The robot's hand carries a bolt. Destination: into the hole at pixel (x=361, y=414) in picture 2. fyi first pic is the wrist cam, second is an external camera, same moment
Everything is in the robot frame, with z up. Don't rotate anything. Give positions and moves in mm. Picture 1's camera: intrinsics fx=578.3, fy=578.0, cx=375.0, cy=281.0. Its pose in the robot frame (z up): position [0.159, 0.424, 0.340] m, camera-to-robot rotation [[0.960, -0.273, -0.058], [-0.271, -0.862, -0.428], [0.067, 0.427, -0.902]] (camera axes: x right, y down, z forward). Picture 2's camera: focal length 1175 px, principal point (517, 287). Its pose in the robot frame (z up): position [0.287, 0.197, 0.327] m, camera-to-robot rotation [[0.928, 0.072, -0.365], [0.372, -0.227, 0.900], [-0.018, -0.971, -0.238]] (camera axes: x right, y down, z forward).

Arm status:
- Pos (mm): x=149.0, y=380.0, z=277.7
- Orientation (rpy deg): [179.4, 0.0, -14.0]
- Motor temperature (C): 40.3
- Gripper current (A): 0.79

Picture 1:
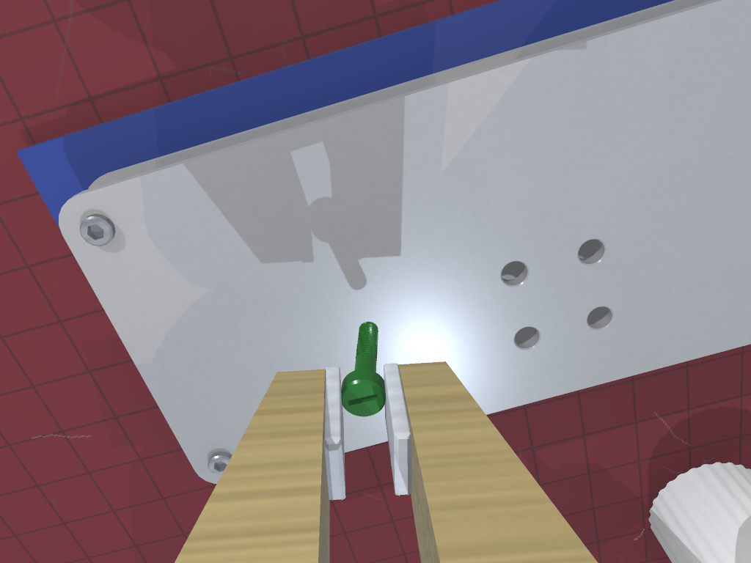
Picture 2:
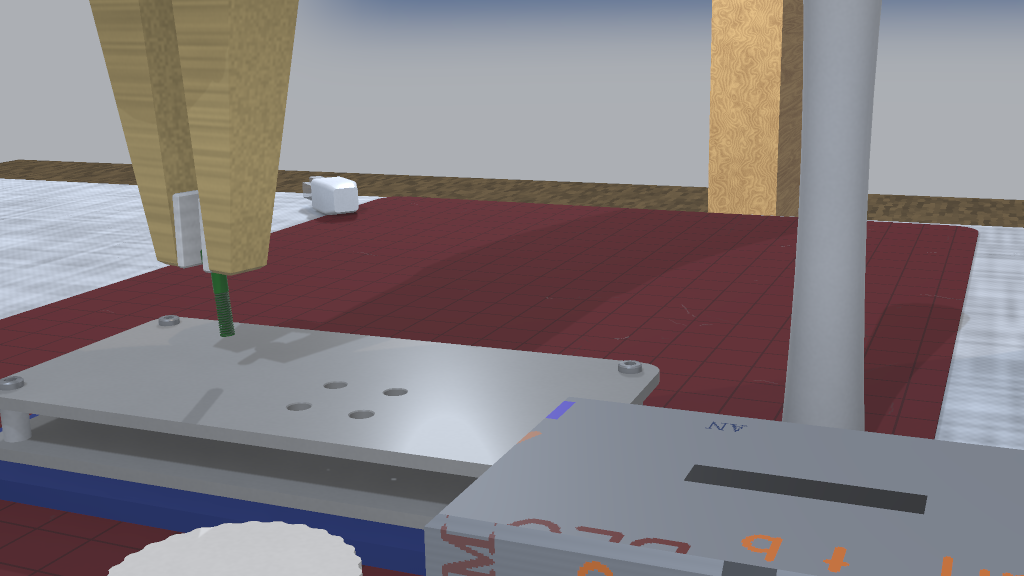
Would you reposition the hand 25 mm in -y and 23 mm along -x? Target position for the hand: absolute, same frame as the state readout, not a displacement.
x=126.0, y=355.0, z=277.7
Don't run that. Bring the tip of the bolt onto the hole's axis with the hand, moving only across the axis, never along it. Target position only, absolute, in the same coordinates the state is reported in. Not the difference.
x=186.2, y=365.9, z=277.7
